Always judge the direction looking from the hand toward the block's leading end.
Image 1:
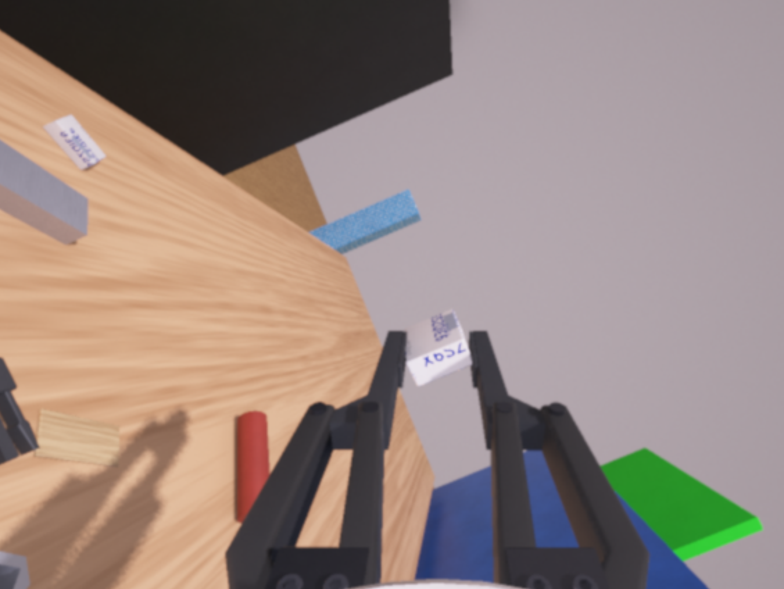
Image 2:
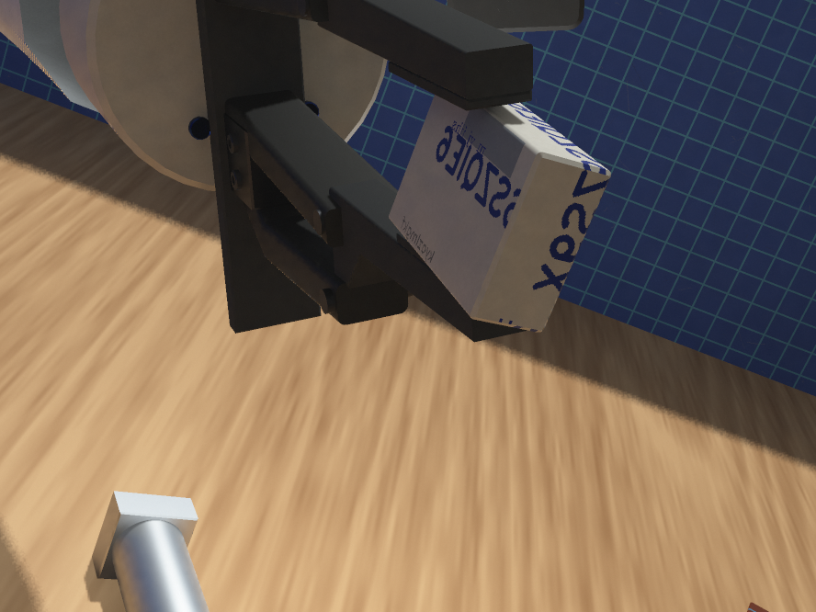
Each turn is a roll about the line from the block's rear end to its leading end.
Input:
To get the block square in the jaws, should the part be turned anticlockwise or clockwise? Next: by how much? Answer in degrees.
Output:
22° clockwise
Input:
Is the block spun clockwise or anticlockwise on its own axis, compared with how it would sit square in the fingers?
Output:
anticlockwise
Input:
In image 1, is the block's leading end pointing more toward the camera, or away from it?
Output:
away
